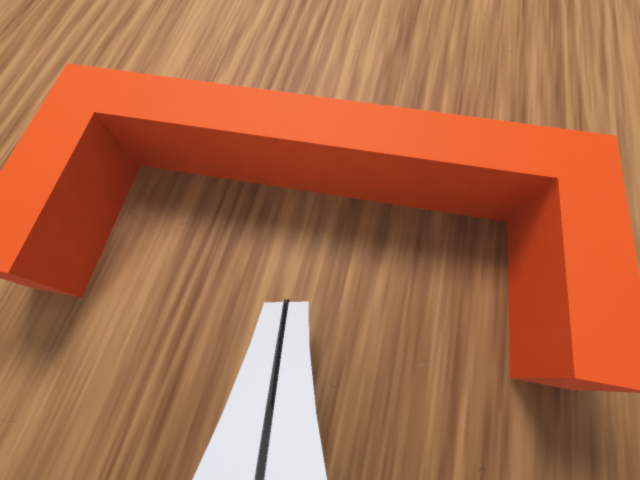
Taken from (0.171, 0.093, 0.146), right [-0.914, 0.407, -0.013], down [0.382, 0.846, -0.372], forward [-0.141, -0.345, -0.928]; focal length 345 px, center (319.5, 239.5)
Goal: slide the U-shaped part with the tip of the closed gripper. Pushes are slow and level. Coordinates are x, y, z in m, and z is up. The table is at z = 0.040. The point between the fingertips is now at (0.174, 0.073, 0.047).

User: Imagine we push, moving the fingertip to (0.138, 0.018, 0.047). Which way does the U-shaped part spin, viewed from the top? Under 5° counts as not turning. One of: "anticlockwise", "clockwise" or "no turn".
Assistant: no turn

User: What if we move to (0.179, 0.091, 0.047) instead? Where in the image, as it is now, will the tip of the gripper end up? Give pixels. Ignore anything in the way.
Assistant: (296, 385)

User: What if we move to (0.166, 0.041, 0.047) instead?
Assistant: (273, 213)

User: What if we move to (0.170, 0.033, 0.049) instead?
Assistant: (251, 194)
